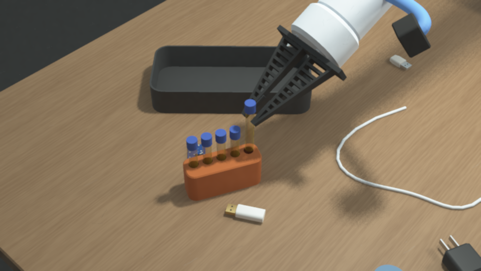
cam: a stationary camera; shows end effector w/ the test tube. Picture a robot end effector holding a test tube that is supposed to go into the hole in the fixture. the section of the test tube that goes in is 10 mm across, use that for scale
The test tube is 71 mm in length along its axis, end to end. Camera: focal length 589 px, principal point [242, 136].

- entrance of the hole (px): [248, 150]
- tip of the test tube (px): [249, 148]
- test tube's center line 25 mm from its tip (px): [249, 133]
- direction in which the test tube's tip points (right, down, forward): [-0.01, 0.71, 0.70]
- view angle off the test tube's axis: 44°
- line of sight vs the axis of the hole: 44°

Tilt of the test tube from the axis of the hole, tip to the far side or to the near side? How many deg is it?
0°

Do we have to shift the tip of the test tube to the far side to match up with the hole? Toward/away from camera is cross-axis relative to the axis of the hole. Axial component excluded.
no
